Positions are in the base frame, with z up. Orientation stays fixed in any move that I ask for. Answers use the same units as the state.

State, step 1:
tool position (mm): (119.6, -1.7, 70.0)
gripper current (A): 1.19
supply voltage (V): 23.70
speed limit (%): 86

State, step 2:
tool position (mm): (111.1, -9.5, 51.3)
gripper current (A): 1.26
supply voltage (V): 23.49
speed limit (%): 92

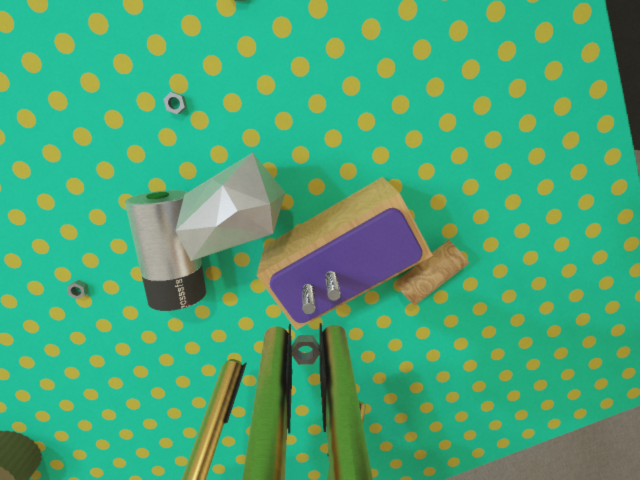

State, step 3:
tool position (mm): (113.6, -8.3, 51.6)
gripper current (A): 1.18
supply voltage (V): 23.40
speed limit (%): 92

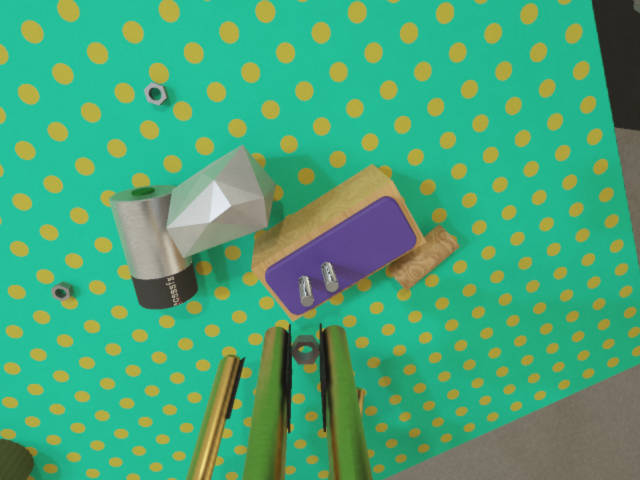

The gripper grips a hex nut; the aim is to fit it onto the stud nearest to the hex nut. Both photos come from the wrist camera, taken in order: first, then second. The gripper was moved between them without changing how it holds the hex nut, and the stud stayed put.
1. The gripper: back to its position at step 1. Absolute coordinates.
(119.6, -1.7, 70.0)
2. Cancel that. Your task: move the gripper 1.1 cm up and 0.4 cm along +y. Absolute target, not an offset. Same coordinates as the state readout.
(113.6, -4.3, 62.6)
